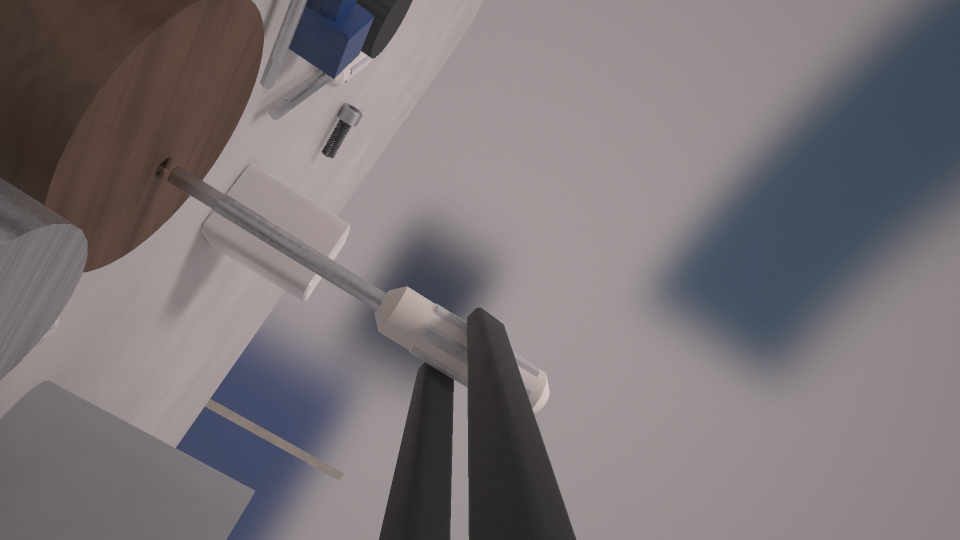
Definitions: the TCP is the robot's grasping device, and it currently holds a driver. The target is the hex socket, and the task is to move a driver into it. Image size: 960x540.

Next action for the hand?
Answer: Twist the driver 6.0 degrees anticlockwise, as seen from its back end. Then push it straight in.

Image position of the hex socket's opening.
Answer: [163, 167]

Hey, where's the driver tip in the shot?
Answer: [173, 174]

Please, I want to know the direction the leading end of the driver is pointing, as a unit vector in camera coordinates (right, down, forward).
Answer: [-0.83, -0.53, -0.16]

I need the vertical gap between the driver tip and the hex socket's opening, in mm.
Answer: 2.1 mm

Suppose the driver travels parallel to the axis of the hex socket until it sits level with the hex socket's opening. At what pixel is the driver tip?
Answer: [163, 167]

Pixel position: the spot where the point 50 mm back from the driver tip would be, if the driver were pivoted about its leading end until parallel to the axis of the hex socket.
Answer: [396, 311]

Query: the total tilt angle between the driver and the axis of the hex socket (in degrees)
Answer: 0.0 degrees
